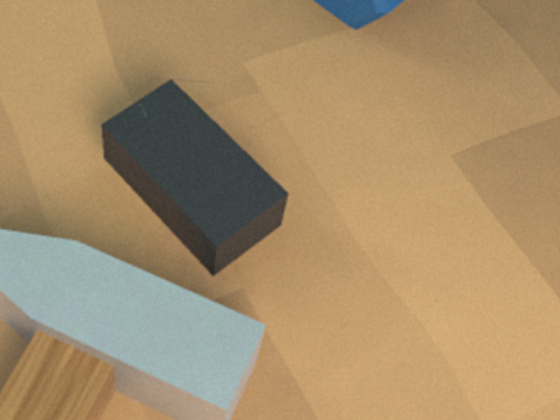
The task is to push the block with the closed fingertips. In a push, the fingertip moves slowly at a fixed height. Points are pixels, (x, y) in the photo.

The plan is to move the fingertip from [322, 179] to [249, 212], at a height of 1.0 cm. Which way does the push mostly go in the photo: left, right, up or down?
left

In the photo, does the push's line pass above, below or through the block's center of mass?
Below it

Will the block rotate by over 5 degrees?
Yes.
